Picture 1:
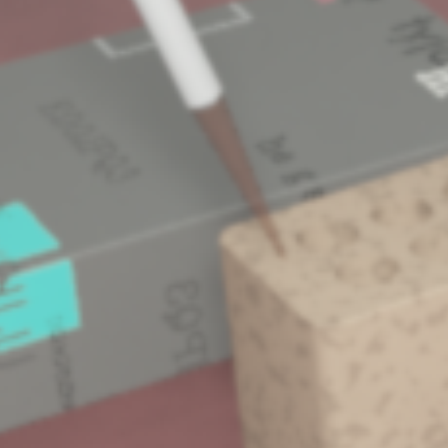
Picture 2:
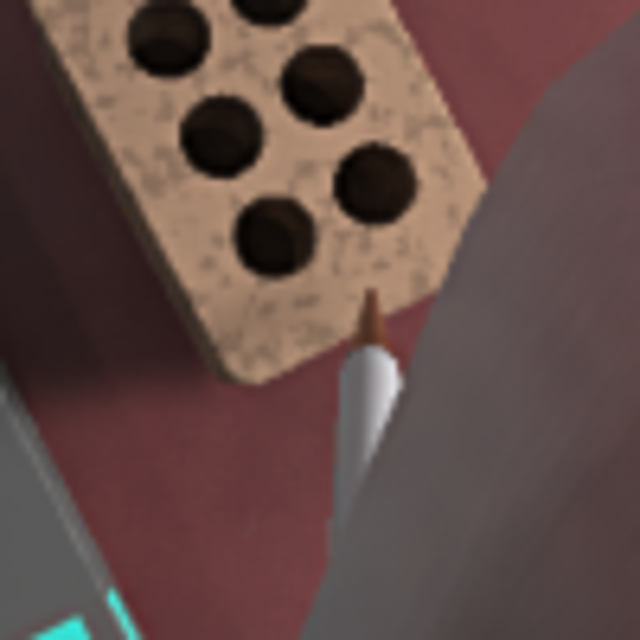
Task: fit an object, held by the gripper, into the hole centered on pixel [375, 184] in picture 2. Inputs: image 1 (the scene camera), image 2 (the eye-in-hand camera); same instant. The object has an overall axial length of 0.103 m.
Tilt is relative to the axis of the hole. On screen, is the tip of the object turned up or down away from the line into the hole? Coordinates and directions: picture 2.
up

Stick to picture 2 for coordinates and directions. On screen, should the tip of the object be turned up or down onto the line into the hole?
down

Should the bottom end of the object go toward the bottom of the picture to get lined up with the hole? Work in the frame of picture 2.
no

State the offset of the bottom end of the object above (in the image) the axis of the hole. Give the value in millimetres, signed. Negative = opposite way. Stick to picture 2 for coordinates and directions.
-14

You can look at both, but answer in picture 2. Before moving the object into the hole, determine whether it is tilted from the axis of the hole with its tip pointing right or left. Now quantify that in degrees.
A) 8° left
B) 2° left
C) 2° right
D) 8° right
D

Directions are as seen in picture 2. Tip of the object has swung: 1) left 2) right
2
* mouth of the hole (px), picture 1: [367, 270]
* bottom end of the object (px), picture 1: [283, 258]
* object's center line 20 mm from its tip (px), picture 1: [233, 156]
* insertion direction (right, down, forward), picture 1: [0.02, 0.88, 0.48]
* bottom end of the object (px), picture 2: [371, 290]
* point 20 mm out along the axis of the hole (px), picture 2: [398, 167]
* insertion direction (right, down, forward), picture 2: [-0.14, -0.11, 0.98]
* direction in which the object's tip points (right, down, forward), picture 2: [0.00, -0.44, 0.90]
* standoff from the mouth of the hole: 3 mm
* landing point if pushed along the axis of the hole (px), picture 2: [368, 291]
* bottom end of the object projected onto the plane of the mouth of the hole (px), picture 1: [285, 273]

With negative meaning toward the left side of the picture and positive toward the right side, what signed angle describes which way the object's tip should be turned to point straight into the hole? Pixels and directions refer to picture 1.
-19°

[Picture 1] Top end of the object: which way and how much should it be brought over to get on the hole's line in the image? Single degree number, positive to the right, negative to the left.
19°
